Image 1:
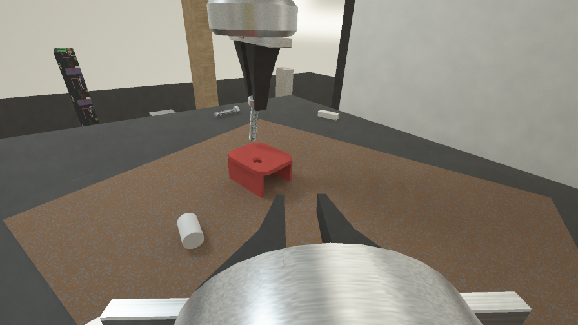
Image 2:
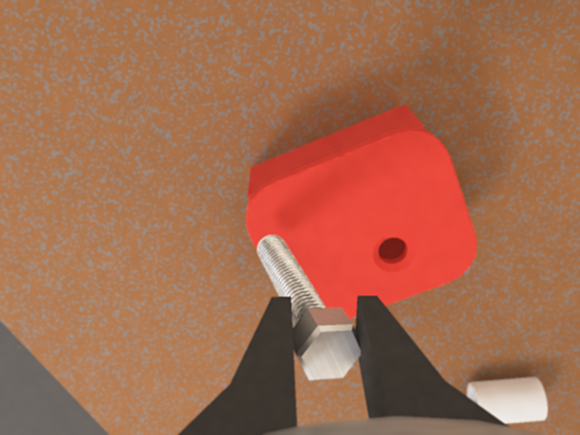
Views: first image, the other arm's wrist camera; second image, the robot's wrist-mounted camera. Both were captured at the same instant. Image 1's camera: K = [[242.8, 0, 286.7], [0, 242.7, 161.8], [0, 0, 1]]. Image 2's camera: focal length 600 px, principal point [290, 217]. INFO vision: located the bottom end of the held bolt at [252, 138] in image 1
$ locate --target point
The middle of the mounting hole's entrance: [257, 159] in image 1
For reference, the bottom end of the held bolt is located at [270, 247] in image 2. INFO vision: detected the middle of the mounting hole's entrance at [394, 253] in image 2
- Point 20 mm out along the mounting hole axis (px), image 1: [257, 141]
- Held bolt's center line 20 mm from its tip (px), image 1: [253, 123]
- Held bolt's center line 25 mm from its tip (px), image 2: [296, 292]
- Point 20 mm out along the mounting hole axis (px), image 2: [408, 288]
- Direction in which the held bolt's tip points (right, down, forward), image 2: [-0.27, -0.37, 0.89]
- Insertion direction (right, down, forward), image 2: [-0.02, -0.39, 0.92]
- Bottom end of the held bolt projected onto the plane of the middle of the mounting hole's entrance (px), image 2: [271, 235]
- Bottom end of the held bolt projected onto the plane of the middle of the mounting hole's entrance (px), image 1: [252, 145]
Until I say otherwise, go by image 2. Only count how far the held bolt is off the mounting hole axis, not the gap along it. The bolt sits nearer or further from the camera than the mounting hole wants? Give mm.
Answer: Nearer, 13.0 mm.
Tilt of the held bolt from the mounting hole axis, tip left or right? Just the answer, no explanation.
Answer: Left
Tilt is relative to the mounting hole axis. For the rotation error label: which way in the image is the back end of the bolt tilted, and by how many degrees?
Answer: Right, 14°
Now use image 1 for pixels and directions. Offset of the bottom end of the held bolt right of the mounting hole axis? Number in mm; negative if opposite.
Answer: -5.1
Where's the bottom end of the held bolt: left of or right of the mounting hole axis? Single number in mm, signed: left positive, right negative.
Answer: 5.1
